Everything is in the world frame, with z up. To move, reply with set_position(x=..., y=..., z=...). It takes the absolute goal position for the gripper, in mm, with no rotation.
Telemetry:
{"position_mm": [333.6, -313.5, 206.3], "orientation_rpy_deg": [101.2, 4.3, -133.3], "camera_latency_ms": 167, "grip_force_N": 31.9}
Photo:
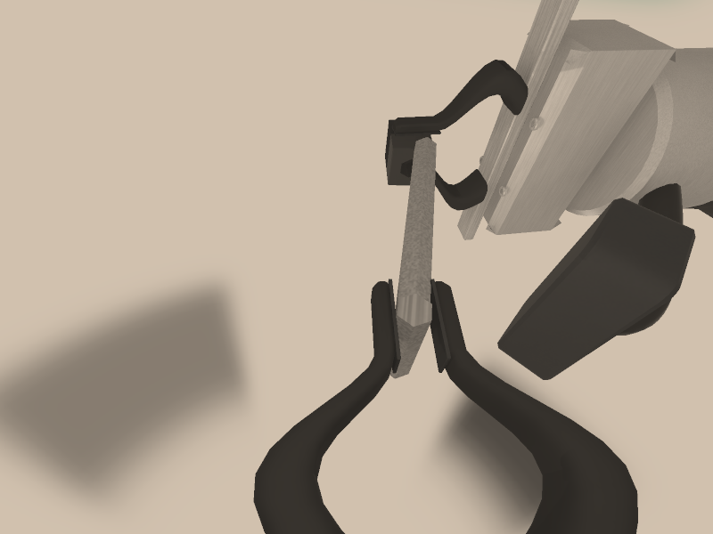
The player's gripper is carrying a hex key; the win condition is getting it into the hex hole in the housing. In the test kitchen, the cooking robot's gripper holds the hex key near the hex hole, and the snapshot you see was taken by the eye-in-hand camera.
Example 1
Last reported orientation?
[101.2, 4.3, -133.3]
